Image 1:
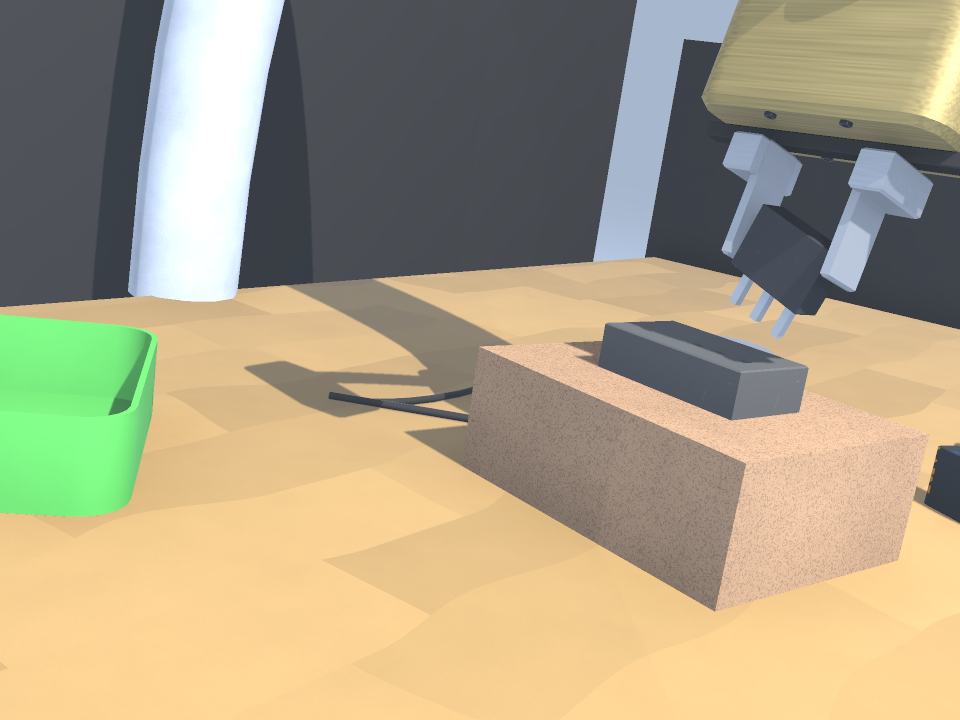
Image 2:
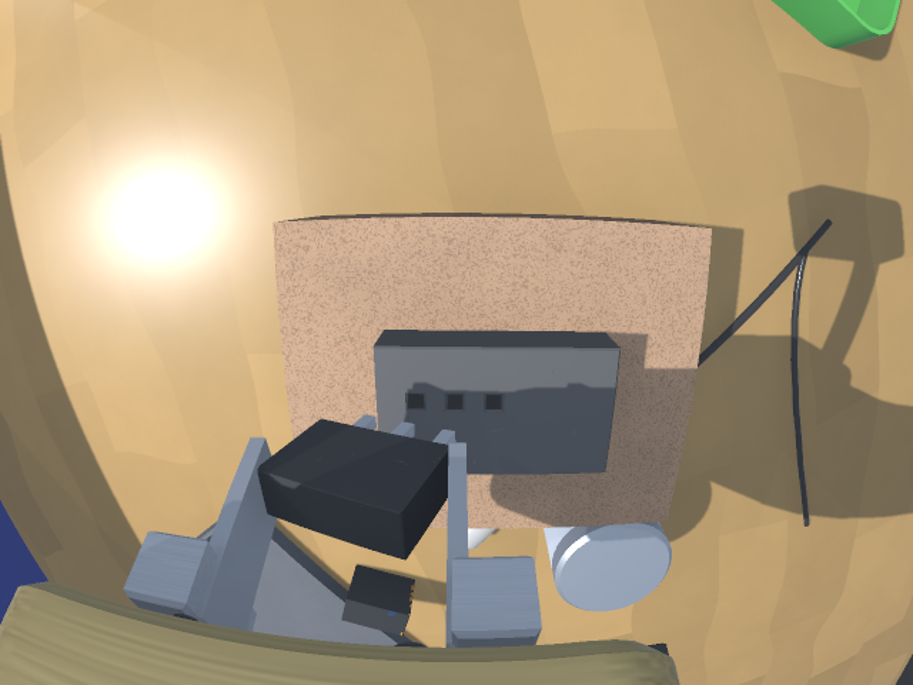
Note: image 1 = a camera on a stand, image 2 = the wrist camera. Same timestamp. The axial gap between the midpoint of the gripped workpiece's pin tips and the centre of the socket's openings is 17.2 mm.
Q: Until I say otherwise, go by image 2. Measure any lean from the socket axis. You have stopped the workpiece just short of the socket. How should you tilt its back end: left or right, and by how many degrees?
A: Right, 18°
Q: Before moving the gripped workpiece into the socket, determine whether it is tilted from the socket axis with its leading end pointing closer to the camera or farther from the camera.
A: Closer
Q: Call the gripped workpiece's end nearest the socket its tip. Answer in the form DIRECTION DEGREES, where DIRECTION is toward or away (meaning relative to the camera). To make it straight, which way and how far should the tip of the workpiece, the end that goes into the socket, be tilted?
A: away 6
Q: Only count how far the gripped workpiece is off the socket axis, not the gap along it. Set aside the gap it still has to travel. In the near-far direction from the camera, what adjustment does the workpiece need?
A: Move it nearer the camera.
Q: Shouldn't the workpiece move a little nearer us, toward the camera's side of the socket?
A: Yes
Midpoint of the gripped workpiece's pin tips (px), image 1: (754, 319)
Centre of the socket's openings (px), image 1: (721, 352)
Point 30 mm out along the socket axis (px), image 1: (736, 280)
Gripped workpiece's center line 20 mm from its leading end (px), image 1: (779, 276)
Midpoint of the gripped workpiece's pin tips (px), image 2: (408, 428)
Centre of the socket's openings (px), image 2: (454, 403)
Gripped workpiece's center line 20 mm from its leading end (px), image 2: (373, 465)
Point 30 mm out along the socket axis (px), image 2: (451, 450)
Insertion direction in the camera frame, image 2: [0.03, -0.28, 0.96]
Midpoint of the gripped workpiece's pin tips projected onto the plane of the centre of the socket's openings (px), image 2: (414, 403)
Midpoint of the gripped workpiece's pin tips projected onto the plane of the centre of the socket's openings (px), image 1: (746, 360)
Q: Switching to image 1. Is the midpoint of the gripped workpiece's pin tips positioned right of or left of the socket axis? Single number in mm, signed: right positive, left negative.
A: +10.1
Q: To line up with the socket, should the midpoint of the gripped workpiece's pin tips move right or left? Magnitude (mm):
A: 10.1 mm left
